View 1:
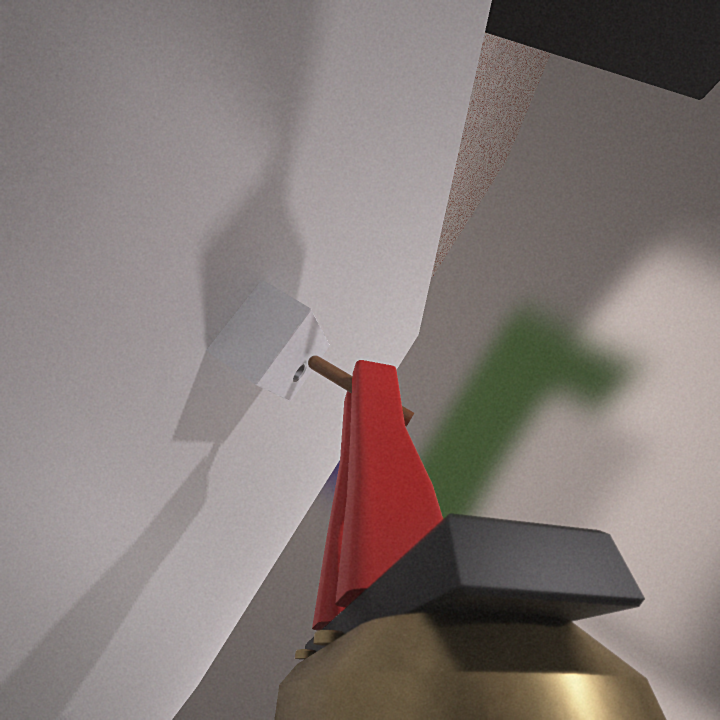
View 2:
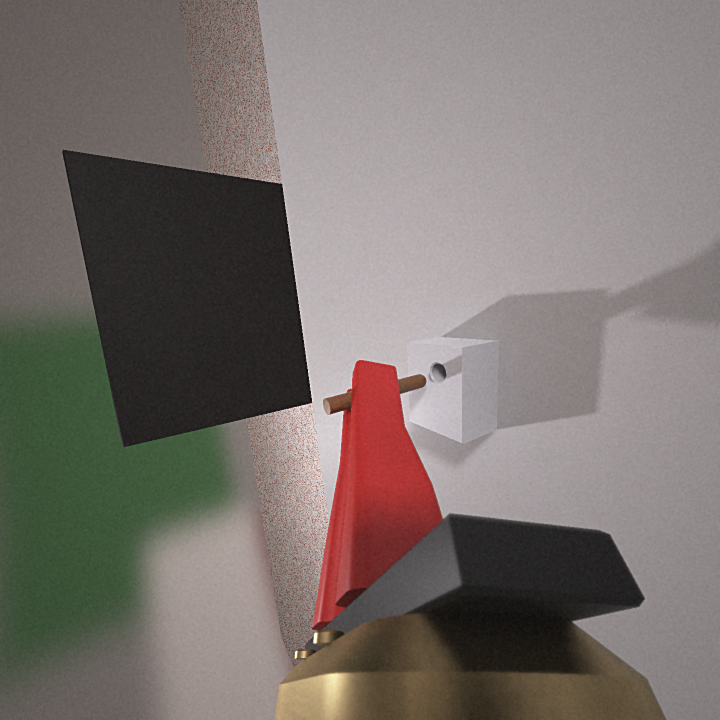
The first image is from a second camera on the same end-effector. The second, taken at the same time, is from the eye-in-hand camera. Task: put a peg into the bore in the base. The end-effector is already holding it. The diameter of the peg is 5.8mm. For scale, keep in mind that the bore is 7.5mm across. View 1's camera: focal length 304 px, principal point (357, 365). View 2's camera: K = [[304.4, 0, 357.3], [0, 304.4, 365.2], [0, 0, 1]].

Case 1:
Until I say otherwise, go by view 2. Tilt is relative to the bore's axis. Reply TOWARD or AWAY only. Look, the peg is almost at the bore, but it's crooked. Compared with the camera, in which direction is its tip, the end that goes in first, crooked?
TOWARD

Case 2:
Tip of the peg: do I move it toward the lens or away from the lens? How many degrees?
Away from the lens, 2°

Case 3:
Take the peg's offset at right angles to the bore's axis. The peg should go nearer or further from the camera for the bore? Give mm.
Nearer, 7 mm.

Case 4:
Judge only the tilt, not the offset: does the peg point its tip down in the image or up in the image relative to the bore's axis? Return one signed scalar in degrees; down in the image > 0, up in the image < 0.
-1
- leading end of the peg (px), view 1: (309, 359)
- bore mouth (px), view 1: (300, 372)
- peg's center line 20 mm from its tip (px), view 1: (352, 384)
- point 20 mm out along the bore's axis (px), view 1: (341, 399)
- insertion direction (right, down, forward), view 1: [-0.83, -0.52, 0.21]
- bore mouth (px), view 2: (437, 372)
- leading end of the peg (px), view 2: (424, 379)
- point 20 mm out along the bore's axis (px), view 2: (398, 382)
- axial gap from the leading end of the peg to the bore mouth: 1 mm
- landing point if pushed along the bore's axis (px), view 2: (426, 379)
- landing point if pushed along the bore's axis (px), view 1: (306, 357)
